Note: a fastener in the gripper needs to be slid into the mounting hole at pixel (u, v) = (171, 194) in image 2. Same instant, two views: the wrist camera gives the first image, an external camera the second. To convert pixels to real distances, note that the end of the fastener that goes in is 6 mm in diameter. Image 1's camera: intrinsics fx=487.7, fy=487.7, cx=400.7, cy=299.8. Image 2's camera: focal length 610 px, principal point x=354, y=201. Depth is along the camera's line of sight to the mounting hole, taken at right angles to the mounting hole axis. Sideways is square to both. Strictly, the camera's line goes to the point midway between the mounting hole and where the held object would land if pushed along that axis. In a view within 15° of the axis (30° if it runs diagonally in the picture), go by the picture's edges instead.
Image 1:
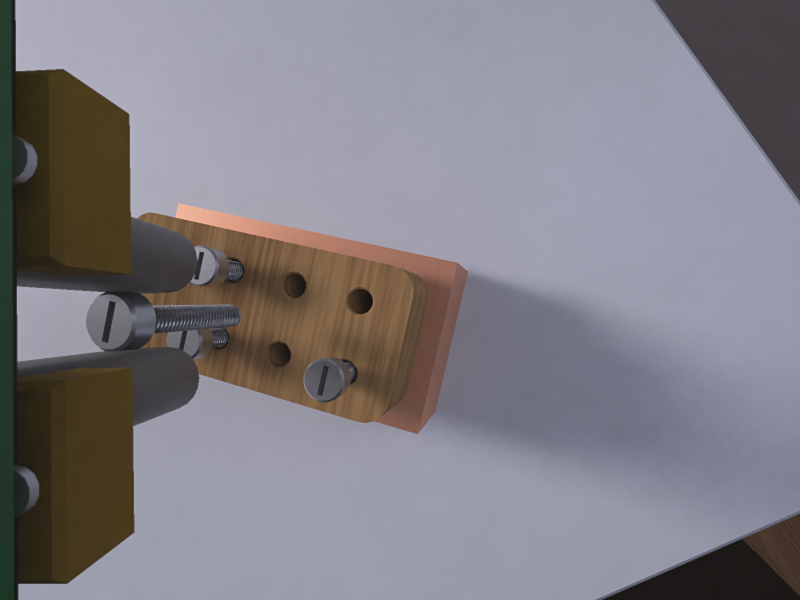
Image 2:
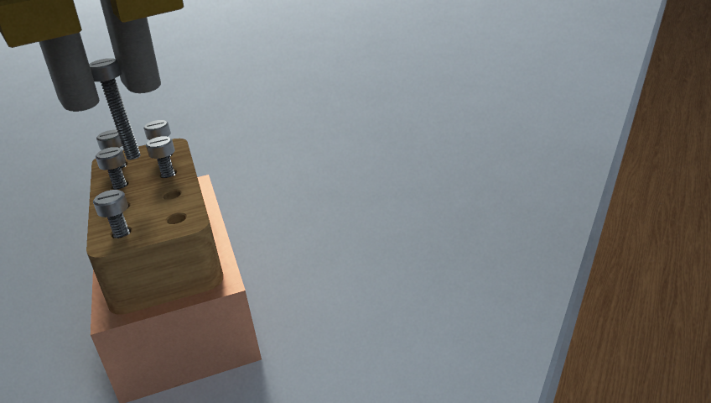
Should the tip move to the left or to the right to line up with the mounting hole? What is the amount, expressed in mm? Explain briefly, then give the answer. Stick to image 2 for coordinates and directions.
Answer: Tip at x=133, y=157, mounting hole at x=171, y=194
Gap along the axis ≈ 17.2 mm
Pushed straight in, it lands at x=144, y=192
Its miss has a component of 25.3 px to the left
Scale that way ≈ 2.45 px/mm
Offset = 25.3 / 2.45 = 10.3 mm
=> Right, 10.3 mm
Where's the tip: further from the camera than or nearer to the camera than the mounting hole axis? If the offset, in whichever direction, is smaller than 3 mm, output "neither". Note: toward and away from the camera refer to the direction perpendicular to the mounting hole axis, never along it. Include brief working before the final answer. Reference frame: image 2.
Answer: Image 2: tip at x=133, y=157, mounting hole at x=171, y=194
Image 1: tip at x=231, y=315, mounting hole at x=293, y=285
Let g be the gap along the axis, d the offset away from image 2's camera, and s the offset to the right in image 2
s ≈ -10.3 mm
In image 2 it looks 18.9 mm out along the axis: 0.89 g + 0.45 d + 0.01 s = 18.9
In image 1 it looks 15.2 mm out along the axis: 0.43 g + 0.9 d - 0.05 s = 15.2
Solving: g = 17.3 mm, d = 8.1 mm
=> Further
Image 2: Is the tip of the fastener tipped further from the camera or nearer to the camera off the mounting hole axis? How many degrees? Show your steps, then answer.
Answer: If it were straight, the fastener would be seen about 67° from end-on
It's seen about 67° from end-on
Its rear end leans 67 - 67 = 0°
=> 0 degrees
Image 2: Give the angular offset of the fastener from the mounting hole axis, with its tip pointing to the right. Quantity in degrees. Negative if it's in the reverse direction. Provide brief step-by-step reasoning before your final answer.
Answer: Tip at x=133, y=157
30 mm back along its center line: x=110, y=88
If it were straight, that would be at x=112, y=88
The difference has a component of 1.6 px to the left
At about 2.71 px/mm, that's 1.6 / 2.71 = 0.6 mm
Its rear end leans asin(0.6 / 30) = 1° that way, so its tip points to the right
=> +1
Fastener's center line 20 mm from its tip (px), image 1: x=182, y=318
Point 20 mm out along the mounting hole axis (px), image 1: x=259, y=281
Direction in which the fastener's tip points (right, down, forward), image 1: [0.23, 0.00, 0.97]
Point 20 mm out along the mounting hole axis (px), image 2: x=159, y=152
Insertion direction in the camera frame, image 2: [0.09, 0.86, 0.51]
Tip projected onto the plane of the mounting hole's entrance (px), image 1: x=263, y=315
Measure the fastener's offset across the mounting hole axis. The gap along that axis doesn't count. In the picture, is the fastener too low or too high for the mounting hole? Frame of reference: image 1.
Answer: It's too low in the picture.
